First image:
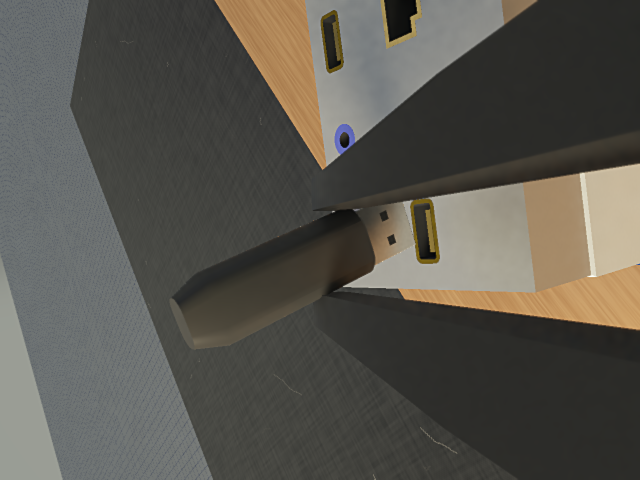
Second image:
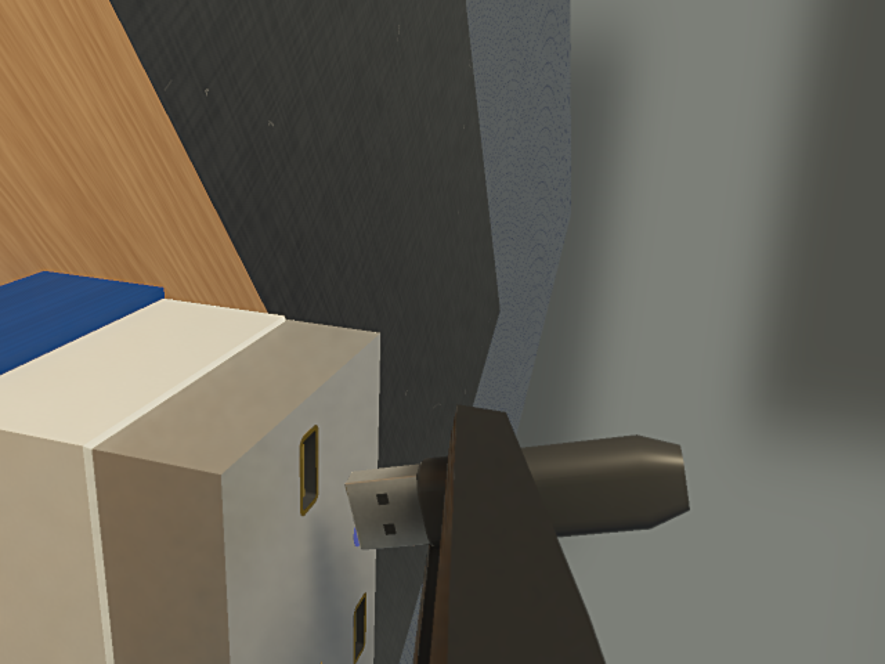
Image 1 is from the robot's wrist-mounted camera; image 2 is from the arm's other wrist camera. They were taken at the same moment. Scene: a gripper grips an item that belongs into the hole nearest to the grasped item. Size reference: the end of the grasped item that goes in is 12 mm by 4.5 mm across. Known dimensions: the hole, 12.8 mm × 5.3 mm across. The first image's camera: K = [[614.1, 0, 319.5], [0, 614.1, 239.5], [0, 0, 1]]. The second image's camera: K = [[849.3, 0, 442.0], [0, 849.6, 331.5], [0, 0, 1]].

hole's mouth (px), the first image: (424, 231)
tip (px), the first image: (401, 218)
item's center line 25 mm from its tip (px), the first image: (306, 264)
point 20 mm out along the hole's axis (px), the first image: (357, 243)
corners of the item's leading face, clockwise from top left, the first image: (387, 192), (400, 191), (416, 244), (403, 244)
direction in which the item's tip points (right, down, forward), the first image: [0.81, -0.37, 0.46]
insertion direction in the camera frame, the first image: [0.80, -0.13, 0.59]
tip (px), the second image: (355, 510)
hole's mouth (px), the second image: (309, 470)
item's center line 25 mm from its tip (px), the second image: (508, 495)
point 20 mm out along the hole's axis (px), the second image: (424, 492)
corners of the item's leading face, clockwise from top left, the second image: (351, 470), (367, 536), (360, 551), (343, 483)
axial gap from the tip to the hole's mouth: 9.5 mm
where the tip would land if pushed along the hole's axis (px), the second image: (301, 499)
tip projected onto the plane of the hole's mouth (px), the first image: (432, 213)
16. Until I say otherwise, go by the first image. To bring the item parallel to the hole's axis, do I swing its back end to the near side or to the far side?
near side
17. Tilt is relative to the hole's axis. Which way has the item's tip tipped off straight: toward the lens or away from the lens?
Toward the lens, by 8°.
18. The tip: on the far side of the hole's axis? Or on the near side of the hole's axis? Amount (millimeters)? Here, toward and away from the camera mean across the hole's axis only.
3.3 mm to the near side
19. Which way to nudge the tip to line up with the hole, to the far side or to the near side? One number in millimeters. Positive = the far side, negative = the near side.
3.3
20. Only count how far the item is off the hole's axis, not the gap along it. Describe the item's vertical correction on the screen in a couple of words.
Move it down
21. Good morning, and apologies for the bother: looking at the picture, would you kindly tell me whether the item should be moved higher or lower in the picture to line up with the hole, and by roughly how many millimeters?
Lower, by 3.7 mm
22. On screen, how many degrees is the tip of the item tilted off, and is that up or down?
14°, up
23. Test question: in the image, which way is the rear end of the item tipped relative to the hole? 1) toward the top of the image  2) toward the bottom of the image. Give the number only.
2
